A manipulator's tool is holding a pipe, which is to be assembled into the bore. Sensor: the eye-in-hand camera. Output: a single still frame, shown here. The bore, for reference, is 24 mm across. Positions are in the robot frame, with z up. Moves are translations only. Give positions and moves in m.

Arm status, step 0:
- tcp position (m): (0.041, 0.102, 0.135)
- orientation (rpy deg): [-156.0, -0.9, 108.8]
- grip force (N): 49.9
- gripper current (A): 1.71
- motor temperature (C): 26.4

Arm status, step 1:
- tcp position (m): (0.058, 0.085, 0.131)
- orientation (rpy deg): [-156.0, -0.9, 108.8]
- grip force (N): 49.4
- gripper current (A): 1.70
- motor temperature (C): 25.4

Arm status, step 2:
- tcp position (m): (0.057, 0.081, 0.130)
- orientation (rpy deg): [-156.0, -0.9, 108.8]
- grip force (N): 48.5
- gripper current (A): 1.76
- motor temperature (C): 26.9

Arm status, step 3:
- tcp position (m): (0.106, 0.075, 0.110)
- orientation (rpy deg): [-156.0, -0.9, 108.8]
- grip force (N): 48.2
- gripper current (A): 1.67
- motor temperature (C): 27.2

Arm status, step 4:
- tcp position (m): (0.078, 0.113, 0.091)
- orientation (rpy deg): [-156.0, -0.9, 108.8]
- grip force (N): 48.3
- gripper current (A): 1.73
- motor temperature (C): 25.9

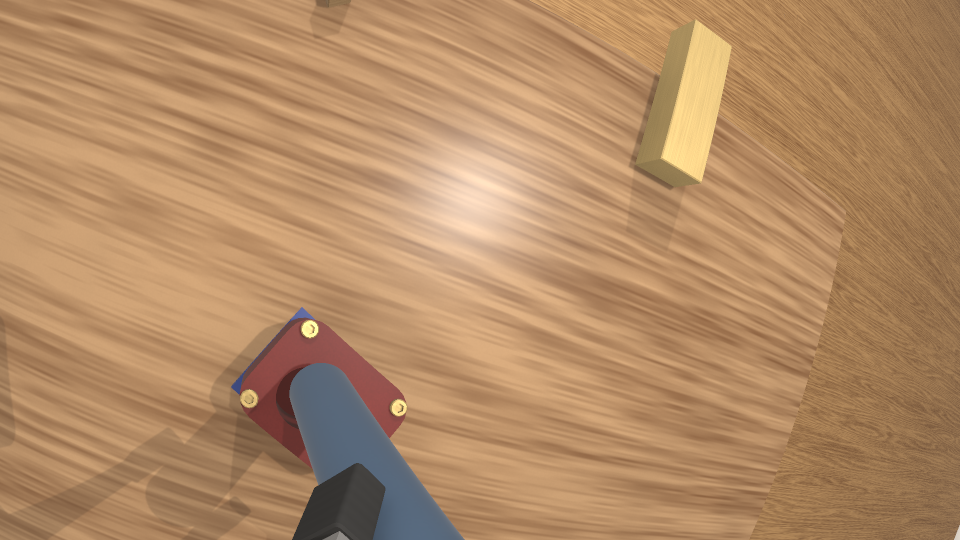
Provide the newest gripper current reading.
1.73 A
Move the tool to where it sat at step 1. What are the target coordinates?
(0.058, 0.085, 0.131)
